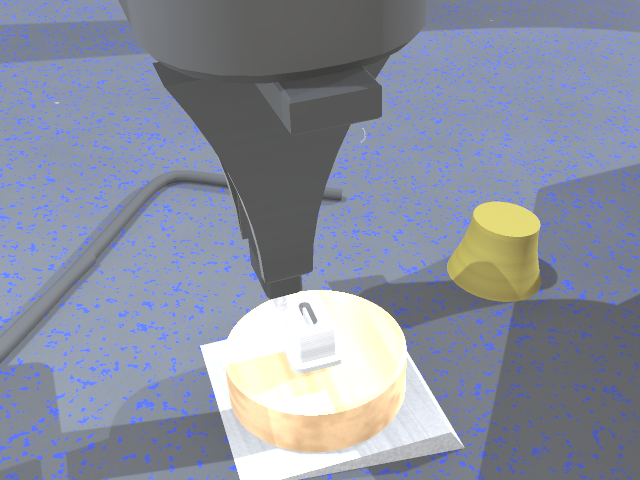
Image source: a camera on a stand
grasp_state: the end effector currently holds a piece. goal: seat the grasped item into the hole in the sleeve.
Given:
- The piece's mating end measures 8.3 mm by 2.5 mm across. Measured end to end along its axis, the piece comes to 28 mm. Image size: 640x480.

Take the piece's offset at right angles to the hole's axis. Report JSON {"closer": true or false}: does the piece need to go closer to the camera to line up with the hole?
{"closer": true}
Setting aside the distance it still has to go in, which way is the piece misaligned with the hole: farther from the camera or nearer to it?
Farther
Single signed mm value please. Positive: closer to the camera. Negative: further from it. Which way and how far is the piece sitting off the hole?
-2.6
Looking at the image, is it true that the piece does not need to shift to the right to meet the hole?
No
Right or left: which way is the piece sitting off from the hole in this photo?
left
